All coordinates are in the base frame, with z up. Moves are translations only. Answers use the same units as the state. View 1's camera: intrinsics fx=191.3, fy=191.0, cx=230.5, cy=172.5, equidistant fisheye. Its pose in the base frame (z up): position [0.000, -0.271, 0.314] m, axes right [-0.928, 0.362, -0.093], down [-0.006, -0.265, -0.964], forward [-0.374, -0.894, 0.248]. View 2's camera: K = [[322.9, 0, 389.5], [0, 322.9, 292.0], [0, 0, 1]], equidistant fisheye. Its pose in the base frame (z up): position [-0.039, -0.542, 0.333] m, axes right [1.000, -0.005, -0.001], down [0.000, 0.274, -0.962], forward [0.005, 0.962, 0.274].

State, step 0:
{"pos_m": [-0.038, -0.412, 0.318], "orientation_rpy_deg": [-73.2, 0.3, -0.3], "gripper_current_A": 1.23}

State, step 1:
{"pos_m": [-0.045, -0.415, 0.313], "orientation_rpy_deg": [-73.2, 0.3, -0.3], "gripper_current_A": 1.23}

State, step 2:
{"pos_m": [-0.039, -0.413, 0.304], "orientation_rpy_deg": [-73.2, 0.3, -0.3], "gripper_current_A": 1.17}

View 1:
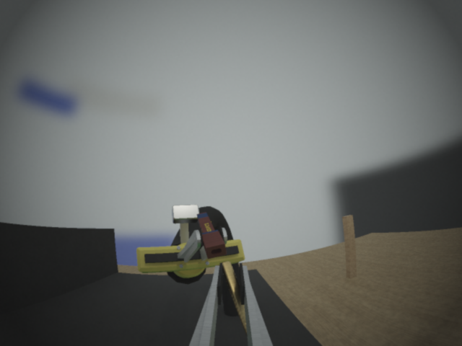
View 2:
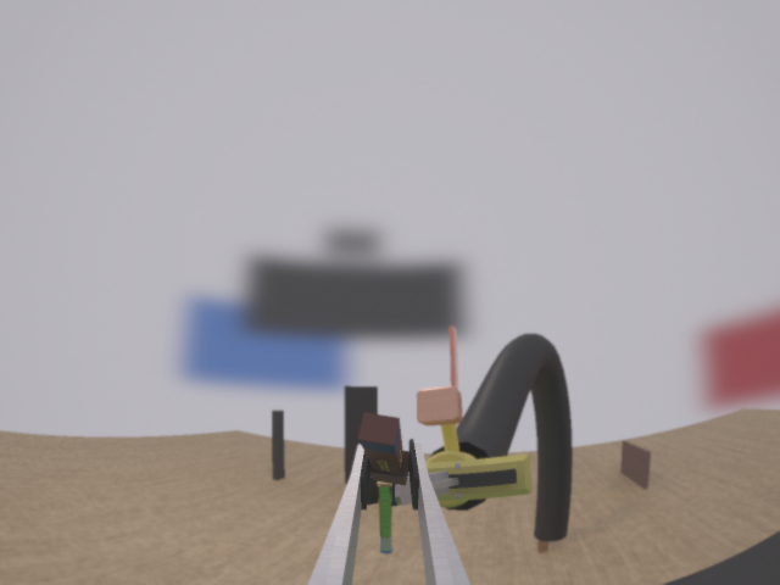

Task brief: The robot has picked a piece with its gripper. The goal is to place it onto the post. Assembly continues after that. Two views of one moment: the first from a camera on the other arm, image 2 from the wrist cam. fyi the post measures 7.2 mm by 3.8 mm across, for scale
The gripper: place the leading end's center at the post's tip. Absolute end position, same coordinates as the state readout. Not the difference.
[-0.042, -0.406, 0.297]
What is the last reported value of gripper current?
1.17 A
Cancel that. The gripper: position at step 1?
[-0.045, -0.415, 0.313]
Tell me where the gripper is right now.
[-0.039, -0.413, 0.304]
